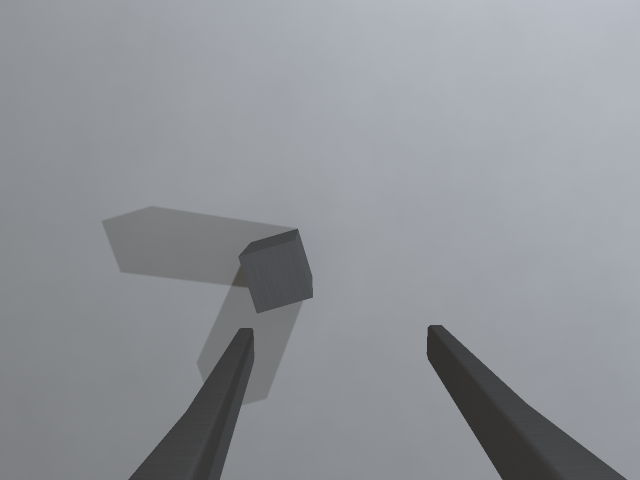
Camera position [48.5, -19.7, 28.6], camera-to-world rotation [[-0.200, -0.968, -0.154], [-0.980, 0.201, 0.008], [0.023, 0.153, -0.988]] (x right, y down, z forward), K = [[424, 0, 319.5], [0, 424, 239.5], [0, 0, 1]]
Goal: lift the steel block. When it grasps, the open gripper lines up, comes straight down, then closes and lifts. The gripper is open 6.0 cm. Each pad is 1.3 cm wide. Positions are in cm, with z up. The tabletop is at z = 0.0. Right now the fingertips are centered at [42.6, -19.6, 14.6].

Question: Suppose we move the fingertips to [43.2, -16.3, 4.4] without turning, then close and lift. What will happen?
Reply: It's held firmly, and lifts cleanly.

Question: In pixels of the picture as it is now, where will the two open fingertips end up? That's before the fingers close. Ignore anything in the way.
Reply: [220, 275] and [322, 274]
